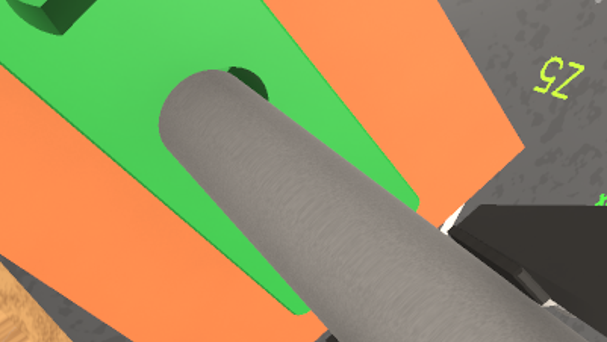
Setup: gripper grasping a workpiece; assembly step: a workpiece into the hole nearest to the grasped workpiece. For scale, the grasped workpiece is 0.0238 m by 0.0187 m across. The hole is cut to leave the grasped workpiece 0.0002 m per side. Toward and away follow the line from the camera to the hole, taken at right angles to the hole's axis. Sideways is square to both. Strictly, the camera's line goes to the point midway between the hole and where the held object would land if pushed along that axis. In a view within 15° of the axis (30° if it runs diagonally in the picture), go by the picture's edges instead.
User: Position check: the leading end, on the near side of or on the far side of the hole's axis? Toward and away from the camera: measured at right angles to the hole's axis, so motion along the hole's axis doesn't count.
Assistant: near side

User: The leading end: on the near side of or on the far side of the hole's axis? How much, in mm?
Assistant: near side, 6 mm

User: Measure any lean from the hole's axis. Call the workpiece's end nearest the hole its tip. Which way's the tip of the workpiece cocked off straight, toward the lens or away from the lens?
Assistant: Toward
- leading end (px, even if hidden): (202,114)
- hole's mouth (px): (224,112)
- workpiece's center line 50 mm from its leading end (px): (325,227)
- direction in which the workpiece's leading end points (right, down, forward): [-0.36, -0.43, 0.83]
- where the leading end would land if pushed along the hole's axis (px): (199,111)
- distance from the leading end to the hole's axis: 7 mm
